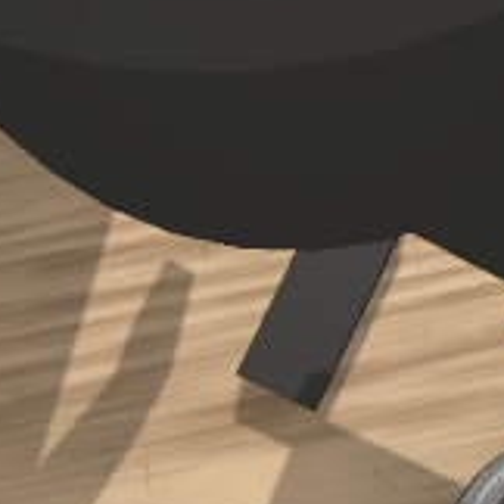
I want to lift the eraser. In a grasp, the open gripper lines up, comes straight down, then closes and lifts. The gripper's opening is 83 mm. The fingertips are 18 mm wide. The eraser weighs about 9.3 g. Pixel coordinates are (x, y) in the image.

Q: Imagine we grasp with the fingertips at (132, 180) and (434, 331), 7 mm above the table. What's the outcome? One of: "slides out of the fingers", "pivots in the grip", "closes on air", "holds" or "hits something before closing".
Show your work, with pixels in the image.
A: Way in: clear.
The fingers overlap it by 4 mm from their tips.
Width at the pads: 19 mm
Once gripped, the pads press on it head-on.
Weight: about 9.3 g
Center of mass: (321, 299), 5 mm horizontally from the middle of where it's gripped
The pads can hold that.
Answer: holds
